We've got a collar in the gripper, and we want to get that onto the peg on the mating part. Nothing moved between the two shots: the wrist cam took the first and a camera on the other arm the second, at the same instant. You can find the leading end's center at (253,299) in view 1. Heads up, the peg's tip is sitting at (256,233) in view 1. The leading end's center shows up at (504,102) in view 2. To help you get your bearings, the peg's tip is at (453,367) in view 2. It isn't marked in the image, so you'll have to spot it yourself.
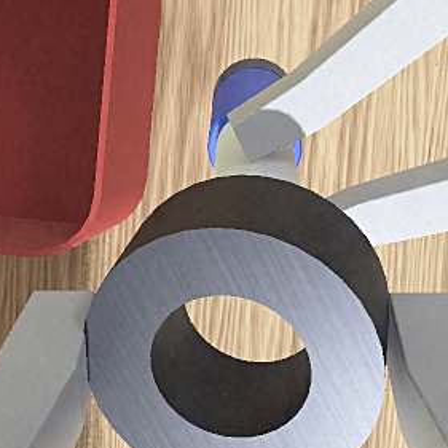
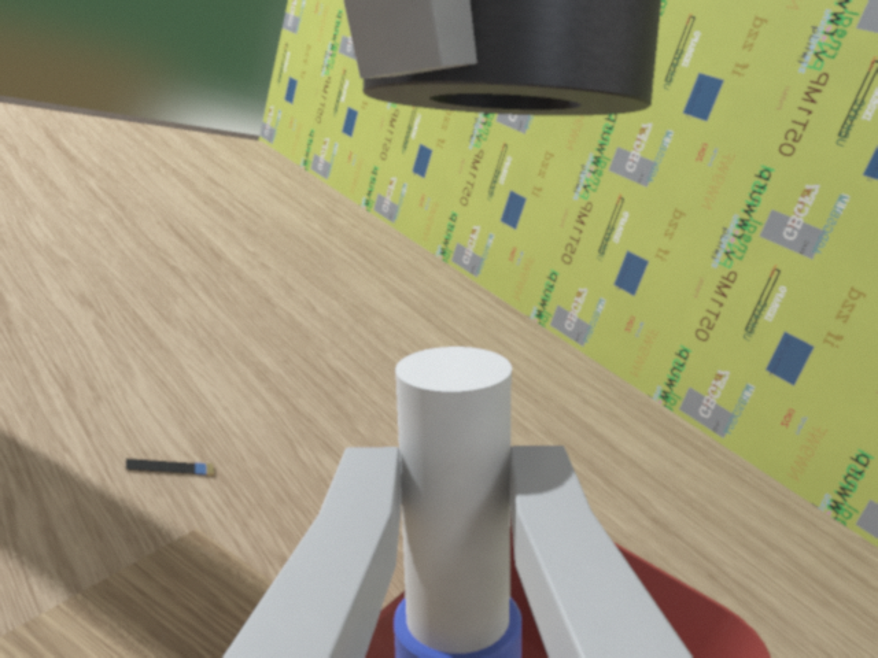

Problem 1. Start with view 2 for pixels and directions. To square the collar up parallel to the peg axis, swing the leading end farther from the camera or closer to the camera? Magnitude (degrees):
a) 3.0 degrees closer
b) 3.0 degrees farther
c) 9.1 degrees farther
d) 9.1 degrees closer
c
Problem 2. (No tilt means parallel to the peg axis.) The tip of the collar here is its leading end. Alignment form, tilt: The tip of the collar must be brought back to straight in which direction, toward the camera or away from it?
The tip must be brought back 9.1° away from the camera.
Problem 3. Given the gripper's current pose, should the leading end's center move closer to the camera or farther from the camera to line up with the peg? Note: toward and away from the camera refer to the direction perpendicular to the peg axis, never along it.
Farther
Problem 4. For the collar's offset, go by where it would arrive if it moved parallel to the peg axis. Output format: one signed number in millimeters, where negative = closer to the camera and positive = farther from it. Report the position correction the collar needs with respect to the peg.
2.8
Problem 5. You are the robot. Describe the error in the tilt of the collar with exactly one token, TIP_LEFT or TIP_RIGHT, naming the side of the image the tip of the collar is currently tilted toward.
TIP_LEFT
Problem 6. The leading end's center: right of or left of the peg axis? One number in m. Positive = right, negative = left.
0.0079
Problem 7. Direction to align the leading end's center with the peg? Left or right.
Left
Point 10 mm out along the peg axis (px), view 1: (256,256)
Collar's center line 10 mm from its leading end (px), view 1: (241,335)
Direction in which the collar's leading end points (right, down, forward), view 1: [0.18, -0.34, 0.92]
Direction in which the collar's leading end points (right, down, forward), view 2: [-0.05, 0.98, 0.19]
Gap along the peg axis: 0.0413 m
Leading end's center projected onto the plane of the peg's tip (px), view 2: (503,374)
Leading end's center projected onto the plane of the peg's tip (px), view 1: (252,193)
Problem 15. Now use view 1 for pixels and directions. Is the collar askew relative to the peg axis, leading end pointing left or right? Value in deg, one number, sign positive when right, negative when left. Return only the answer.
9.9
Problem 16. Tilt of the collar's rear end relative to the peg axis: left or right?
Left
